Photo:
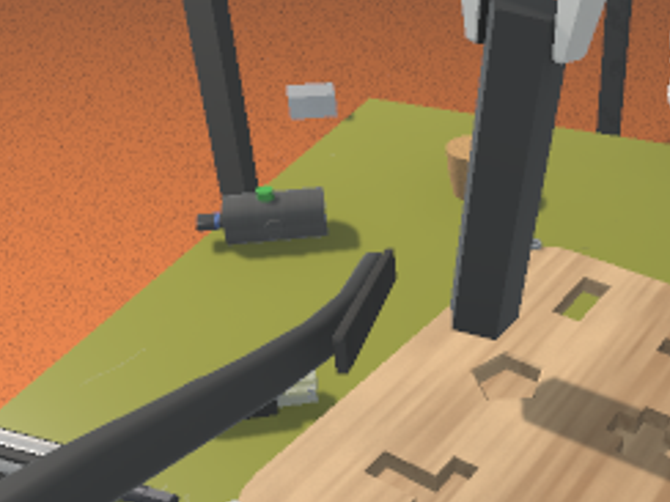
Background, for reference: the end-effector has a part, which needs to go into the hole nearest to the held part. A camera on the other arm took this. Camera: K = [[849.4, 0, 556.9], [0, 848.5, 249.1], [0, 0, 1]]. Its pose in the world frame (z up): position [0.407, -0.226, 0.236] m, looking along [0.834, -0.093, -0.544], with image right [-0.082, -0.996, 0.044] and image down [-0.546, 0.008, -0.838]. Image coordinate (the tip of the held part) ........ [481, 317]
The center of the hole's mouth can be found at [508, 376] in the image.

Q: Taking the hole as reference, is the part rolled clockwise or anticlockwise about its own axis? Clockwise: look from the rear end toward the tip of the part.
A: Clockwise
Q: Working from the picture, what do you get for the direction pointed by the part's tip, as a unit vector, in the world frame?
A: [0.03, 0.13, -0.99]
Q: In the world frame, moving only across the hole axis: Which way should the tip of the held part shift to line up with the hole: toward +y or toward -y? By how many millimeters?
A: -y, 8.6 mm
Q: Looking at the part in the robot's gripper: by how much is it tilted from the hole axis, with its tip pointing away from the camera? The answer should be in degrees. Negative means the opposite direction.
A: 1
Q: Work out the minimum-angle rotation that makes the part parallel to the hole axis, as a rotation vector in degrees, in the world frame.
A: [-7, 1, 0]
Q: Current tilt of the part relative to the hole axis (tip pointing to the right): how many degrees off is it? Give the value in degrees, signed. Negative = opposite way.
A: -7
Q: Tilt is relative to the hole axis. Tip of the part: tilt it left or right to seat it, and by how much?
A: Right by 7°
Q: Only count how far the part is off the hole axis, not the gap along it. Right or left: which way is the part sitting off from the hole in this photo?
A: left
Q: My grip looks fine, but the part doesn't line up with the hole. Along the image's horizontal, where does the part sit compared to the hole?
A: To the left of it.
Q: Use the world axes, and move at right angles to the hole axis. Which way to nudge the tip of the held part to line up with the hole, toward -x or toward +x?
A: -x
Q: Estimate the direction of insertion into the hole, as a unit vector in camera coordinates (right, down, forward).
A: [-0.04, 0.84, 0.54]
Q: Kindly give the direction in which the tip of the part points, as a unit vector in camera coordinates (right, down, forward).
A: [-0.17, 0.82, 0.55]
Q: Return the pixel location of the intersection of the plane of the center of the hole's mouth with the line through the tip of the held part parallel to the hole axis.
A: [481, 372]
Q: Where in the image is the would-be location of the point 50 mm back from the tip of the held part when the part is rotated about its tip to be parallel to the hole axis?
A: [480, 173]
